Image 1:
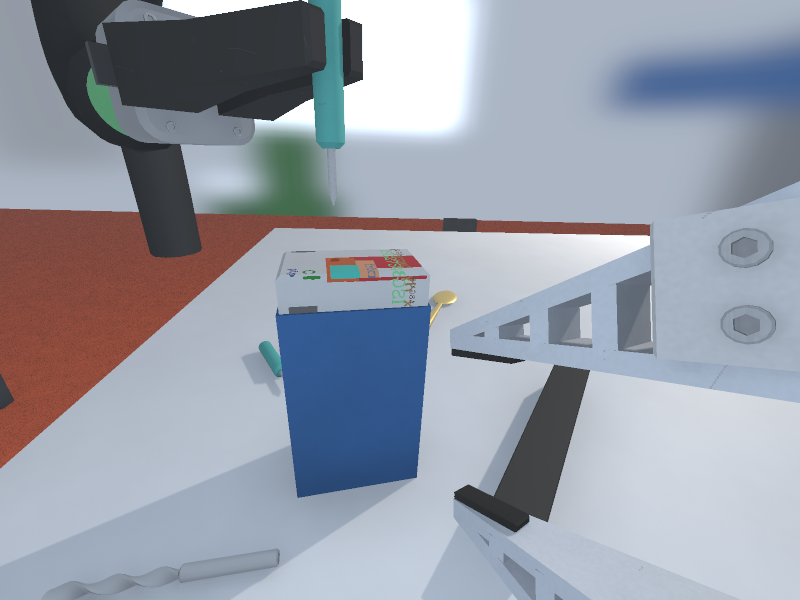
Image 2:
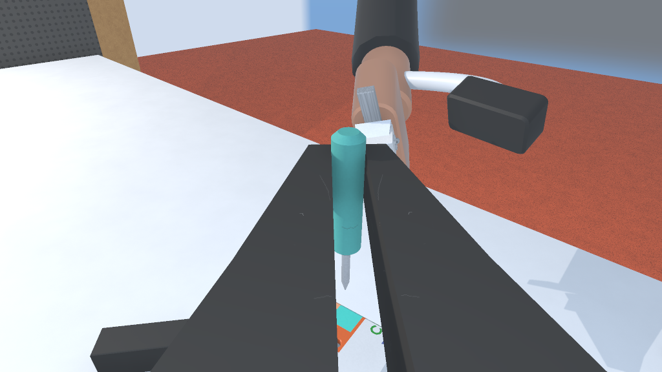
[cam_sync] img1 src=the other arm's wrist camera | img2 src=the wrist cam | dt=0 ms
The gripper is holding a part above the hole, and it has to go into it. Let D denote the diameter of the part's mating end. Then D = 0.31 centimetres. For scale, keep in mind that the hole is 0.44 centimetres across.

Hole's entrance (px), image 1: [334, 259]
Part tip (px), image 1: [333, 205]
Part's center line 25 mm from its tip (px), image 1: [330, 134]
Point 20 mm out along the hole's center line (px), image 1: [332, 212]
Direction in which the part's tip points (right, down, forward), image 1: [-0.03, 0.92, 0.38]
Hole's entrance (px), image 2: [335, 342]
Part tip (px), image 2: [345, 289]
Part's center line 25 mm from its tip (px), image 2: [346, 239]
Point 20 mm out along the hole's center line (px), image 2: [336, 307]
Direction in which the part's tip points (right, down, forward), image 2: [0.01, 0.85, 0.53]
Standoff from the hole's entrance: 24 mm
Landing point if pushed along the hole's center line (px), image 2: [343, 331]
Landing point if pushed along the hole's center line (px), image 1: [335, 264]

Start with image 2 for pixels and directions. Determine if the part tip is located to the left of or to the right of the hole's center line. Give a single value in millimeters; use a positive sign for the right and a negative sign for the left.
3

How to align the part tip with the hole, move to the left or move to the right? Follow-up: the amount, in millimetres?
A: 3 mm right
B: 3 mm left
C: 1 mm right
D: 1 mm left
B

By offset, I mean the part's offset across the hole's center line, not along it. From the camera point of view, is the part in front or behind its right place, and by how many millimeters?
Behind, 6 mm

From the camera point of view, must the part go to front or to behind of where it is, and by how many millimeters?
To front, 6 mm

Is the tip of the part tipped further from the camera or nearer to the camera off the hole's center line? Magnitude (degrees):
1.5° further

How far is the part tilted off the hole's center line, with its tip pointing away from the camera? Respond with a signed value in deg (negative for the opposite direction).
1.5
